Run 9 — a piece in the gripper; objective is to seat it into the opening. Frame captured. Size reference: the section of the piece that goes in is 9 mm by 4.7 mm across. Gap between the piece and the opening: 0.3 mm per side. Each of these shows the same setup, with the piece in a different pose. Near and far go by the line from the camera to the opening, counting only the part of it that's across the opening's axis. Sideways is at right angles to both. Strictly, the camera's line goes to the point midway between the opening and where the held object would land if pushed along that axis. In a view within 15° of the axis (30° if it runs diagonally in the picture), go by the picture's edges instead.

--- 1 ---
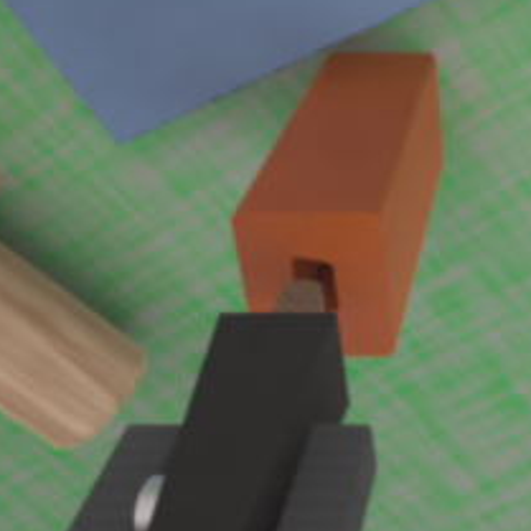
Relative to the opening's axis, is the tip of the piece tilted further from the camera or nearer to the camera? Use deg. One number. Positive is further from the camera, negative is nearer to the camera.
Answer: 0

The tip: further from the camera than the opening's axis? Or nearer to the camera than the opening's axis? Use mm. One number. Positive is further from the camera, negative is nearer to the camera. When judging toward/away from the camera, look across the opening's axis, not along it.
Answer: 0.0

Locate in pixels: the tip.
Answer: [313, 294]

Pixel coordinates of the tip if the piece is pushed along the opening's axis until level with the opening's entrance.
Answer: [315, 287]

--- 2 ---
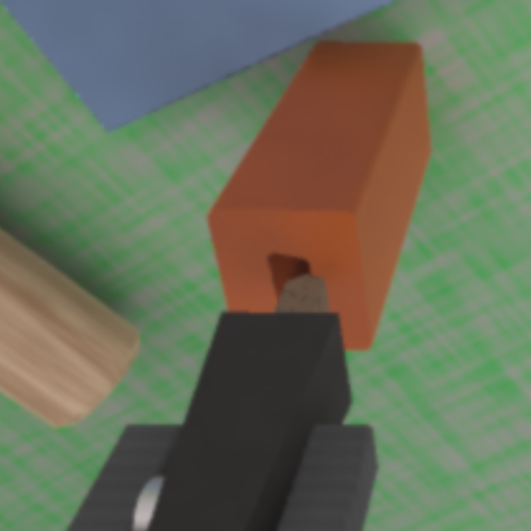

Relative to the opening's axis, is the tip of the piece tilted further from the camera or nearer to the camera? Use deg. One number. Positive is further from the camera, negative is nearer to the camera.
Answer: 0

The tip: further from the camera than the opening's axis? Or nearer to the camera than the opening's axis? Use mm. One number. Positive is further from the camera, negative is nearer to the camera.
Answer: -2.7

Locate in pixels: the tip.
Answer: [316, 289]

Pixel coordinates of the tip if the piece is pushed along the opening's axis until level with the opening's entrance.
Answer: [322, 277]

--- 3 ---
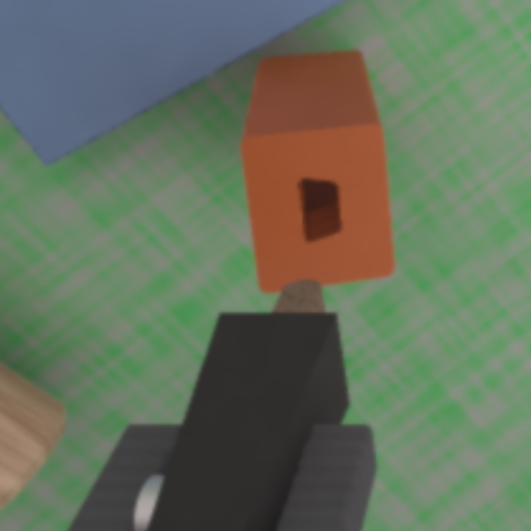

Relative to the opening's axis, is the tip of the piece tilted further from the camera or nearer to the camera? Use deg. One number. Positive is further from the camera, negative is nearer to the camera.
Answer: -12

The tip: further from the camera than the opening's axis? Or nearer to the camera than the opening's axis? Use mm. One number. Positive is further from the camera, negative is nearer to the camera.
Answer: 7.0

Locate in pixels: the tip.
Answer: [313, 294]

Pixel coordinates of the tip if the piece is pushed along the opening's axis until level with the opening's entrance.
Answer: [312, 255]
